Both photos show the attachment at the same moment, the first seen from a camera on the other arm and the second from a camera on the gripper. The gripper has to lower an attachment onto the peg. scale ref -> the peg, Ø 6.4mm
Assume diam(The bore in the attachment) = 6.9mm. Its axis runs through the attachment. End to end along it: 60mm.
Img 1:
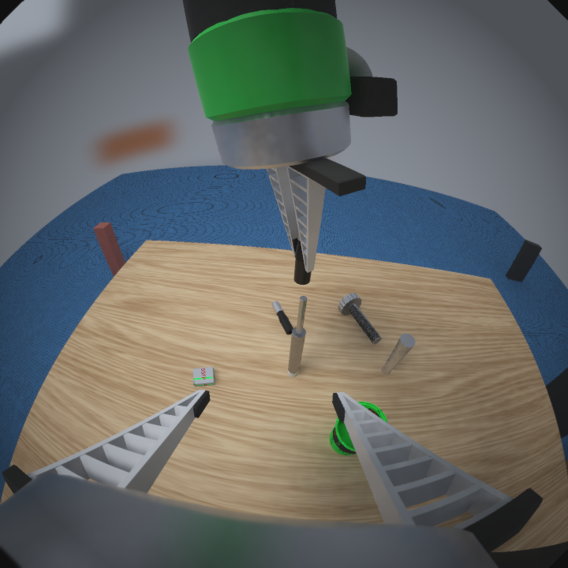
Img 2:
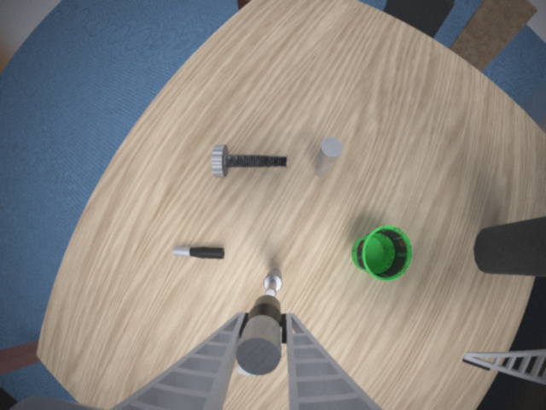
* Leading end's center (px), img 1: [302, 279]
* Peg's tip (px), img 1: [303, 298]
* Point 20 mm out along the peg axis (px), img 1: [305, 280]
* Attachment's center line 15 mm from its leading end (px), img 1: [303, 264]
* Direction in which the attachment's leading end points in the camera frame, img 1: [-0.04, 0.73, 0.68]
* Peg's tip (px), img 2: [270, 293]
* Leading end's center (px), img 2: [267, 307]
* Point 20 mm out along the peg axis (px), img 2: [268, 300]
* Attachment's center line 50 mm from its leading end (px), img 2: [260, 343]
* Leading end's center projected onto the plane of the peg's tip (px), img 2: [269, 299]
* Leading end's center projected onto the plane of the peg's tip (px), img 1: [299, 298]

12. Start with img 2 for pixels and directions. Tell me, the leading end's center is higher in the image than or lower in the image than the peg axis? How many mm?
Lower, 3.3 mm

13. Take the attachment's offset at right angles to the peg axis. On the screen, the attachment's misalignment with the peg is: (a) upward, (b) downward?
(b) downward

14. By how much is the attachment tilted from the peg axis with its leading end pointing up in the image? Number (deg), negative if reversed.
1

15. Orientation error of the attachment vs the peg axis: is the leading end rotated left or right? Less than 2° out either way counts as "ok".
ok

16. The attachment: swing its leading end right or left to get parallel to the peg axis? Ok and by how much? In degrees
0°

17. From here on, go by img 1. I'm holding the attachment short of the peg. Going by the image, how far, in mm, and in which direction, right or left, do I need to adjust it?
3.2 mm, right

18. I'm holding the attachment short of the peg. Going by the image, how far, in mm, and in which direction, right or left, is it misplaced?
3.2 mm, left
